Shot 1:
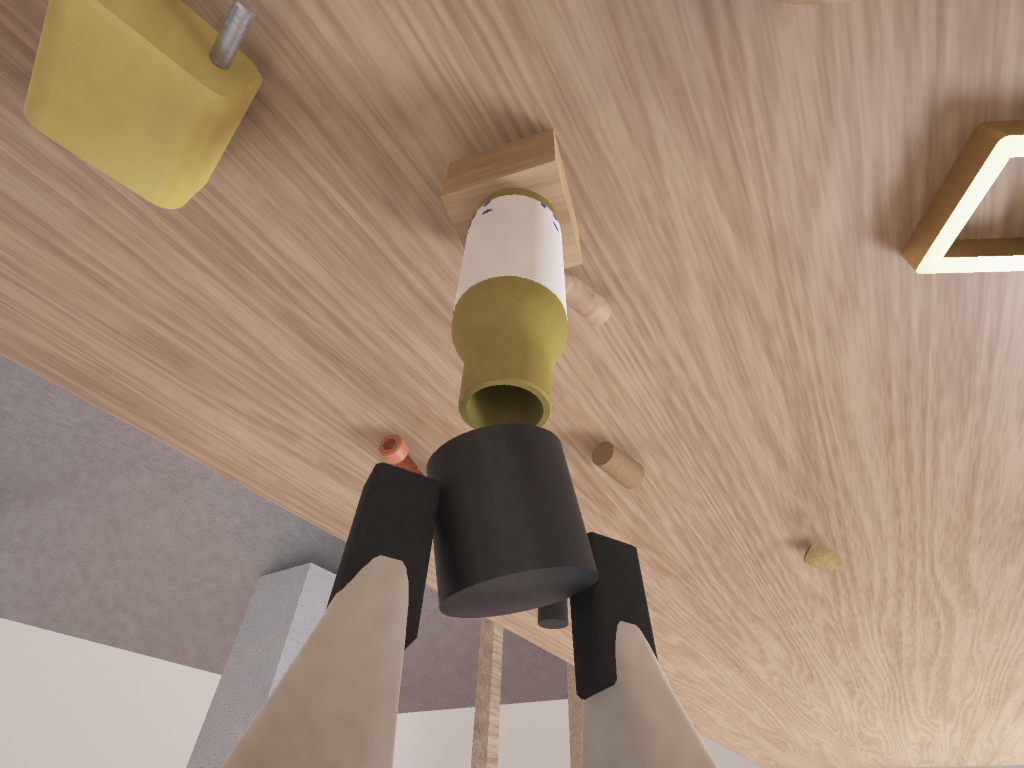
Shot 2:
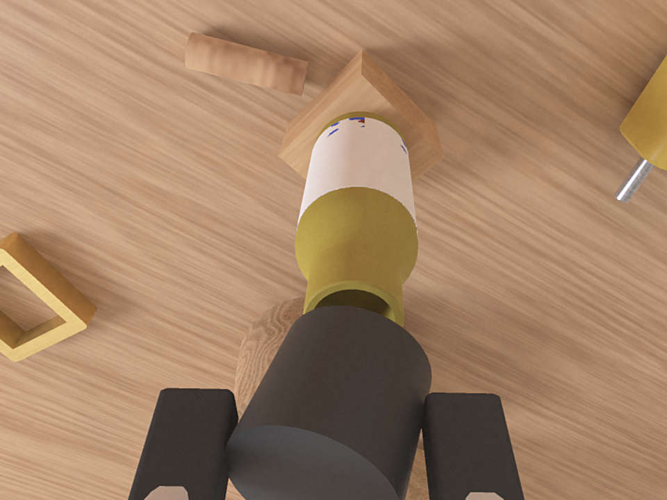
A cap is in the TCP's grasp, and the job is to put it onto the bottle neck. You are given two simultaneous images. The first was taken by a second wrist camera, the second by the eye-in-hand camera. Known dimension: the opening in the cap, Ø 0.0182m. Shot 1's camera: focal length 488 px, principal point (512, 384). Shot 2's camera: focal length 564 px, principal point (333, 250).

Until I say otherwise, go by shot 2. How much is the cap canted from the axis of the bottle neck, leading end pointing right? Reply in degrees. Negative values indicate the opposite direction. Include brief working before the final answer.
Leading end at (356, 363)
20 mm back along its center line: (314, 475)
If it were straight, that would be at (353, 481)
The difference has a component of 39.1 px left
At about 7.98 px/mm, that's 39.1 / 7.98 = 4.9 mm
Its rear end leans asin(4.9 / 20) = 14° that way, so its leading end points right
Final answer: 14
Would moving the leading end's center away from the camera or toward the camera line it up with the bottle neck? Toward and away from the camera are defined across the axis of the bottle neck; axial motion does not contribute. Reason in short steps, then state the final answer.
Shot 2: leading end at (356, 363), bottle neck at (353, 321)
Shot 1: leading end at (495, 460), bottle neck at (504, 410)
Let g be the gap along the axis, d the offset away from shot 2's camera, and s the offset to the right in shot 2
s ≈ 0.8 mm
In shot 2 it looks 6.3 mm out along the axis: 0.68 g + 0.74 d = 6.3
In shot 1 it looks 8.4 mm out along the axis: 0.77 g - 0.58 d - 0.27 s = 8.4
Solving: g = 10.4 mm, d = -1.0 mm
Final answer: away
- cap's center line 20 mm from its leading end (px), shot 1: (517, 580)
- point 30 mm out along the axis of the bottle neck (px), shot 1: (495, 573)
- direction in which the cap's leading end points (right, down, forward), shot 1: [-0.19, -0.79, 0.58]
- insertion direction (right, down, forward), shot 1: [0.03, -0.73, 0.68]
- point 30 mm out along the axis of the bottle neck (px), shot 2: (346, 482)
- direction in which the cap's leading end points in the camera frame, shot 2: [0.30, -0.55, 0.78]
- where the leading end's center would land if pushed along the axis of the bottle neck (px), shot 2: (358, 317)
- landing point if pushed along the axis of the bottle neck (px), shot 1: (498, 412)
